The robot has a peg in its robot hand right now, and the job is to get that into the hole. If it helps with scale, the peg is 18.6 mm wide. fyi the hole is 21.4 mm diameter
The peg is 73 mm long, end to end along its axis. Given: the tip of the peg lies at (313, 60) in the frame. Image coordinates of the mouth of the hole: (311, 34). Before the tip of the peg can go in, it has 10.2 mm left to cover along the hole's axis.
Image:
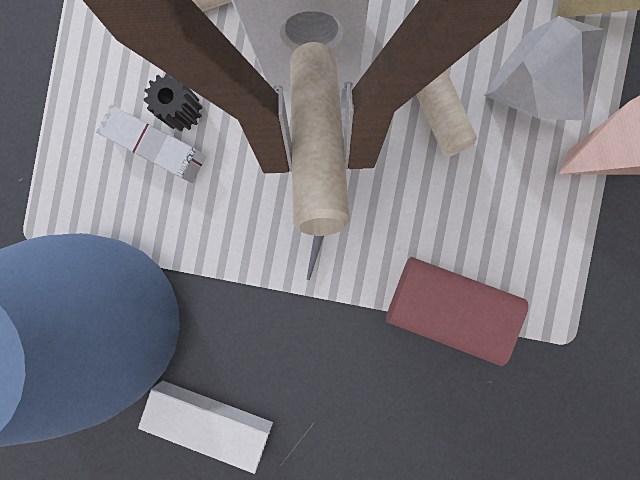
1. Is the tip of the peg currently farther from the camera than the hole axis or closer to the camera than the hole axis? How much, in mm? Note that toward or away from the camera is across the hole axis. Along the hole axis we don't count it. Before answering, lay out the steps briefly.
Tip at (313, 60), hole at (311, 34)
Gap along the axis ≈ 10.2 mm
Pushed straight in, it lands at (312, 35)
Its miss has a component of 0.3 px farther from the camera
Scale that way ≈ 1.67 px/mm
Offset = 0.3 / 1.67 = 0.2 mm
Final answer: farther, 0.2 mm
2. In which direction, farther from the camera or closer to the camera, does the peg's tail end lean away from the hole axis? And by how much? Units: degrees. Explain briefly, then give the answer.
If it were straight, the peg would be seen about 59° from end-on
It's seen about 40° from end-on
Its tail end leans 59 - 40 = 19° closer to the camera, so its tip points farther from the camera
Final answer: closer, 19°
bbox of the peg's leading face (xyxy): [295, 43, 331, 75]
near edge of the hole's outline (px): (311, 15)
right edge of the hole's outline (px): (338, 34)
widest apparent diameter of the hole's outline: 53 px
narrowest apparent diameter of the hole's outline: 36 px
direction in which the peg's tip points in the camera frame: [-0.04, -0.94, 0.34]
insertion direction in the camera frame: [-0.02, -1.00, 0.01]
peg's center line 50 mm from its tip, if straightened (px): (316, 184)
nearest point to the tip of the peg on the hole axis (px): (312, 60)
